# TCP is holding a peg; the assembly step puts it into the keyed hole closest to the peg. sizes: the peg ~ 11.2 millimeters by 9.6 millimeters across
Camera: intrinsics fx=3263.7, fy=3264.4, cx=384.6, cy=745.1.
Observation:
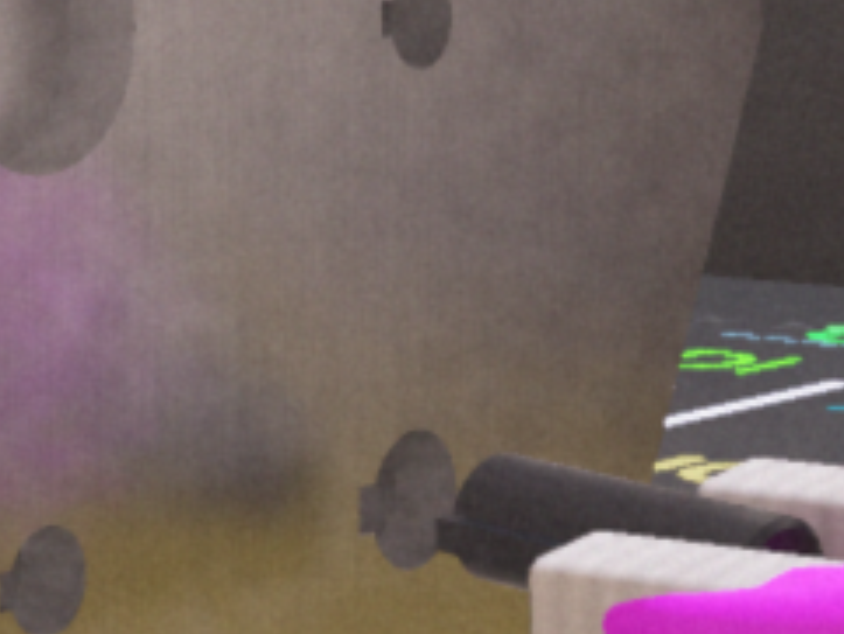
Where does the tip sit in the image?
(492, 515)
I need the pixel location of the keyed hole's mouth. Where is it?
(414, 499)
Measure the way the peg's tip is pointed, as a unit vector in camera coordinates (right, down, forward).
[-0.67, -0.22, 0.71]
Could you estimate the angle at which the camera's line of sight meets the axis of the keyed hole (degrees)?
54
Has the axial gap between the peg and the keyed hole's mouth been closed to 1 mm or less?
no
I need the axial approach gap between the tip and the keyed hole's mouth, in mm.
9.8
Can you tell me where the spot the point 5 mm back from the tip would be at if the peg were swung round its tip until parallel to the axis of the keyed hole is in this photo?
(548, 523)
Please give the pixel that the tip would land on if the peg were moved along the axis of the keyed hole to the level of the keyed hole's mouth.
(387, 500)
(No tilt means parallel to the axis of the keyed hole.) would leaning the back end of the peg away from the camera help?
yes
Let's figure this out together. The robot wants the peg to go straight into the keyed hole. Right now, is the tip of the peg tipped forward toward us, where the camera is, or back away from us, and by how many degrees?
Back away from us, 10 degrees.
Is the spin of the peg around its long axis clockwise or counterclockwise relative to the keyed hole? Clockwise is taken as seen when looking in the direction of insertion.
counterclockwise
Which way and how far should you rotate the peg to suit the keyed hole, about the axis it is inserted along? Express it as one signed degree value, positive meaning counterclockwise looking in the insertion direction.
-5°
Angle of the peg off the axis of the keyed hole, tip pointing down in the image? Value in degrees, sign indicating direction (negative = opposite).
-4
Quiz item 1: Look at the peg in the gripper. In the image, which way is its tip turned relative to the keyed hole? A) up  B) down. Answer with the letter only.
A
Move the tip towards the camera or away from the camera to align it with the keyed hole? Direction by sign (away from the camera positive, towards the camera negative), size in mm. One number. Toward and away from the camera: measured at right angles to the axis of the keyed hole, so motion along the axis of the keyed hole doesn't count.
+3.6
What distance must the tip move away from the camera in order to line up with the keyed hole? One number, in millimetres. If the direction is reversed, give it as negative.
+3.6
